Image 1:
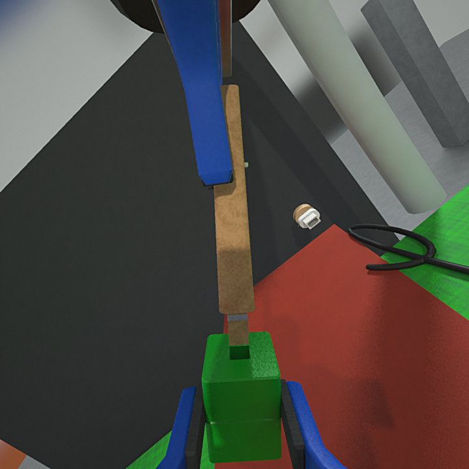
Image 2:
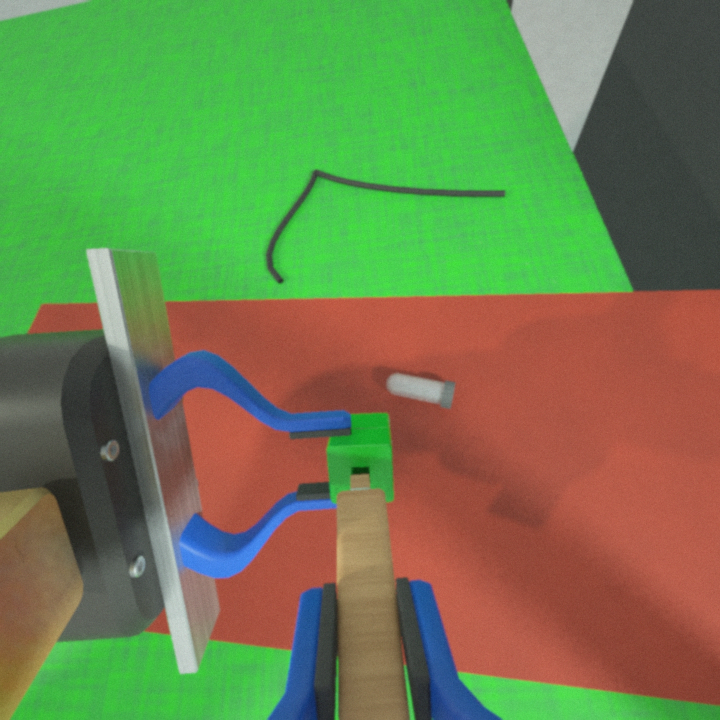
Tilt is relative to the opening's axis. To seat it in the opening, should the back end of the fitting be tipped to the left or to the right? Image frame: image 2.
left
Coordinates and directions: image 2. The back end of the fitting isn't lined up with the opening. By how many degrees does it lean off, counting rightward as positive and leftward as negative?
+4°
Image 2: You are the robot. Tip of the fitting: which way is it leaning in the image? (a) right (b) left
b
